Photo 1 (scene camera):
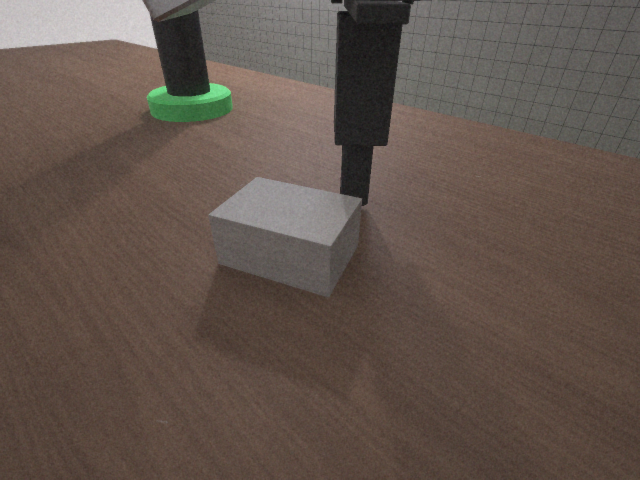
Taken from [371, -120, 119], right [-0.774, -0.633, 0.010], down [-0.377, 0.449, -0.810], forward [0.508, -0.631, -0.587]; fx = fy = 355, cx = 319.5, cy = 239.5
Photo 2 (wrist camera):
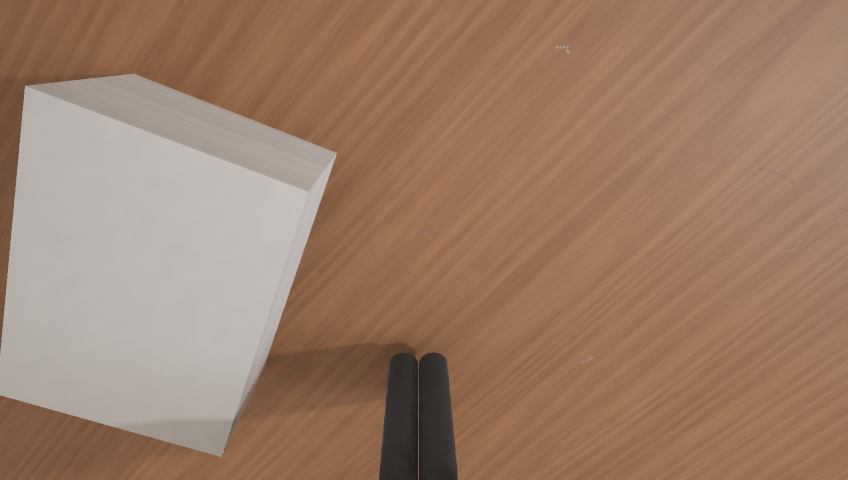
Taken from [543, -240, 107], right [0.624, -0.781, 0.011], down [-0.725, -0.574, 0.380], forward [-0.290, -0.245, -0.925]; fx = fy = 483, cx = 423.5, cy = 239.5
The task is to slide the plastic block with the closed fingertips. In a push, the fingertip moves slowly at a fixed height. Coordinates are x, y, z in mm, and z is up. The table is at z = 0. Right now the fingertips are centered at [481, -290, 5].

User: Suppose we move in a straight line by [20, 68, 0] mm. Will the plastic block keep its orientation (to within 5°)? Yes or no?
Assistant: No

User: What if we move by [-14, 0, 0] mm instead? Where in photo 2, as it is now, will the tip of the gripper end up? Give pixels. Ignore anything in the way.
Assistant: [386, 410]
